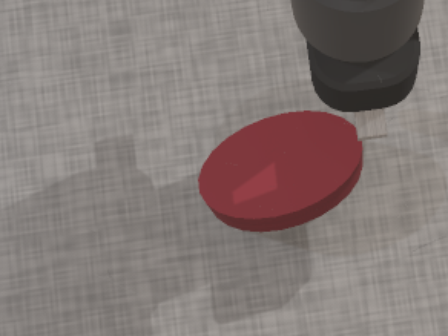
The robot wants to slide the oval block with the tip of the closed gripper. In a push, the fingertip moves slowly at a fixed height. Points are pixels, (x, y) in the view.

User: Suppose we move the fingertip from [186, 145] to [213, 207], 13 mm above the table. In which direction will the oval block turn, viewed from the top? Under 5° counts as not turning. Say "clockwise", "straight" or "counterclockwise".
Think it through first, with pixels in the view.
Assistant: In the view, it goes mostly down.
The center of mass is at [283, 172].
The push's line passes left of the center of mass.
Pushing down, left of the center of mass, turns it counterclockwise.
Answer: counterclockwise
